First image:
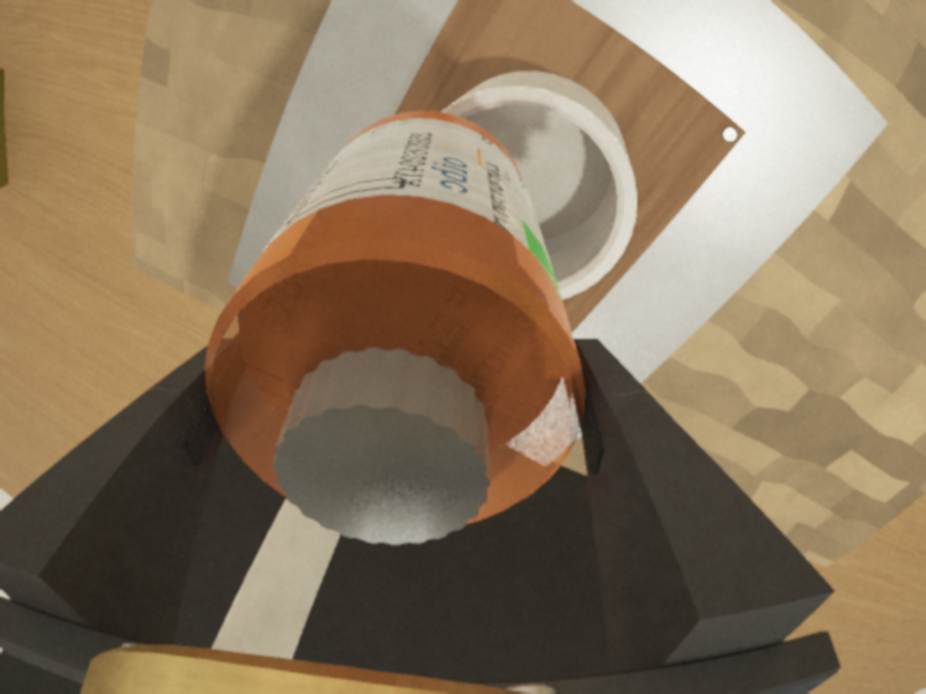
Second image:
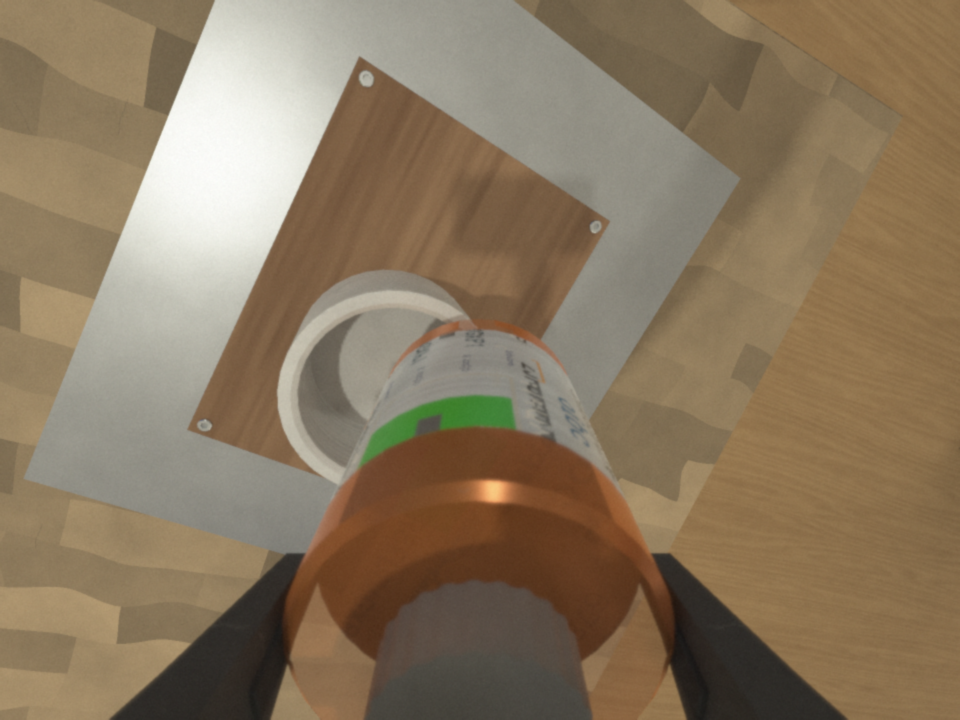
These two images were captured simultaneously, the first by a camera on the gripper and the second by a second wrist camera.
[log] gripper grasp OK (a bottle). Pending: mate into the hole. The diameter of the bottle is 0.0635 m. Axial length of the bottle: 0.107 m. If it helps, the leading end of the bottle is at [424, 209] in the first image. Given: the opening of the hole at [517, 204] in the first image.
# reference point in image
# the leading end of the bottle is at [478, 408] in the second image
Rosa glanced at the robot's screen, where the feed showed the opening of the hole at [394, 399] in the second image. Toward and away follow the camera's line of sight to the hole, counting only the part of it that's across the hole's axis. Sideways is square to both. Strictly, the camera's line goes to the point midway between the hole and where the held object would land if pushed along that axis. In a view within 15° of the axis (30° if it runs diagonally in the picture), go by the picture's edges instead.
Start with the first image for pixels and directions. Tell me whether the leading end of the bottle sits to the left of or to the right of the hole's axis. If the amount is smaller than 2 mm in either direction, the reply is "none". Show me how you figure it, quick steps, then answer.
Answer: Leading end at [424, 209], hole at [517, 204]
Gap along the axis ≈ 12.3 mm
Pushed straight in, it lands at [434, 196]
Its miss has a component of 76.4 px to the left
Scale that way ≈ 3.06 px/mm
Offset = 76.4 / 3.06 = 25.0 mm
Answer: Left
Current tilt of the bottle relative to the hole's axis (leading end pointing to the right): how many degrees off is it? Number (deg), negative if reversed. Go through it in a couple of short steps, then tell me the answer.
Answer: Leading end at [424, 209]
50 mm back along its center line: [410, 288]
If it were straight, that would be at [366, 288]
The difference has a component of 39.6 px to the right
At about 4.32 px/mm, that's 39.6 / 4.32 = 9.2 mm
Its tail end leans asin(9.2 / 50) = 11° that way, so its leading end points to the left
Answer: -11
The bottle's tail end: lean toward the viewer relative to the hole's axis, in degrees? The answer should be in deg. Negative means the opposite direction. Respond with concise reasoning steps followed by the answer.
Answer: If it were straight, the bottle would be seen about 27° from end-on
It's seen about 21° from end-on
Its tail end leans 27 - 21 = 6° toward the viewer, so its leading end points away from the viewer
Answer: 6
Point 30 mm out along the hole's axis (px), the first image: [504, 242]
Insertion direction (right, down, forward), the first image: [0.21, -0.58, 0.78]
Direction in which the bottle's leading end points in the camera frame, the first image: [0.00, -0.59, 0.81]
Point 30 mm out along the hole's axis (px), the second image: [399, 439]
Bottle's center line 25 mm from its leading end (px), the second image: [478, 444]
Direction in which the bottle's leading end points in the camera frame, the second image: [0.00, -0.32, 0.95]
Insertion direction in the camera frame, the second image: [-0.21, -0.31, 0.93]
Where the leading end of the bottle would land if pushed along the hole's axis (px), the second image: [471, 394]
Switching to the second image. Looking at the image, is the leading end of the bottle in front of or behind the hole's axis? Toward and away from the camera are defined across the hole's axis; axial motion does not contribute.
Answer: Behind
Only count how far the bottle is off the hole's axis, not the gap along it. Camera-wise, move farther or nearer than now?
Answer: Nearer
